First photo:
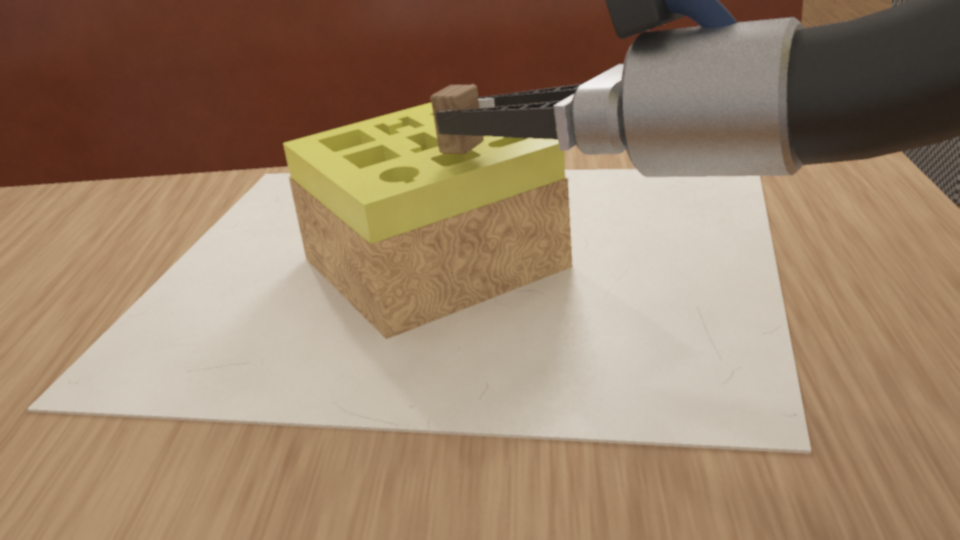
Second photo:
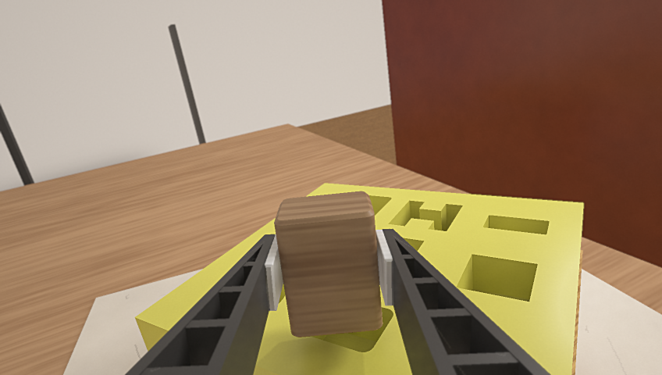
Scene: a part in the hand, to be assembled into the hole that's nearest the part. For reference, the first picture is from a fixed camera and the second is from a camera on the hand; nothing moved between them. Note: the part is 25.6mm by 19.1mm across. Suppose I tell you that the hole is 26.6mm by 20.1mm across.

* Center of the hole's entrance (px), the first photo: (455, 156)
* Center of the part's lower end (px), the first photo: (461, 147)
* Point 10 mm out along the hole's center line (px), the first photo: (453, 141)
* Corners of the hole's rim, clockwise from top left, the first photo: (428, 158), (466, 146), (482, 155), (444, 167)
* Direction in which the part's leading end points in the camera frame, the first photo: [0.13, 0.90, 0.42]
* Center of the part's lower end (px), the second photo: (336, 315)
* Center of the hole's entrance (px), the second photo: (344, 320)
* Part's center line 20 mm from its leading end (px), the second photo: (329, 254)
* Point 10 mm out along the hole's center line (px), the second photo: (340, 294)
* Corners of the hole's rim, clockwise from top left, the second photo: (325, 293), (396, 310), (368, 354), (292, 330)
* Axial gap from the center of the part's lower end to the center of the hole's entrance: 7.3 mm
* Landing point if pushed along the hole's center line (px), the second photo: (339, 335)
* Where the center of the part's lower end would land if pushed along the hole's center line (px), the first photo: (463, 158)
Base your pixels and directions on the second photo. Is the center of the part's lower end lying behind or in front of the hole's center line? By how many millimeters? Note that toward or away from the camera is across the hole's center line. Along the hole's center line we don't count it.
In front, 6.1 mm
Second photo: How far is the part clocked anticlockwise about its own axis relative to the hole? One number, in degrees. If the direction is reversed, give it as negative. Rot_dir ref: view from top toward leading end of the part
32
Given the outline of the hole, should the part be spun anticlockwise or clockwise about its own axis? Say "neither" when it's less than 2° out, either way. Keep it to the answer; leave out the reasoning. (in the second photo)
Clockwise
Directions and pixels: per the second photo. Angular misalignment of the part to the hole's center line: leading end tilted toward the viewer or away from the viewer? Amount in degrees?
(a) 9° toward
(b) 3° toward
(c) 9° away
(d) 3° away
b
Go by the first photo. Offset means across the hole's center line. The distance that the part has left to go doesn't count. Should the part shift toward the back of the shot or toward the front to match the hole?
Toward the back
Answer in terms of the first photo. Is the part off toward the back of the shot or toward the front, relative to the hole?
Toward the front
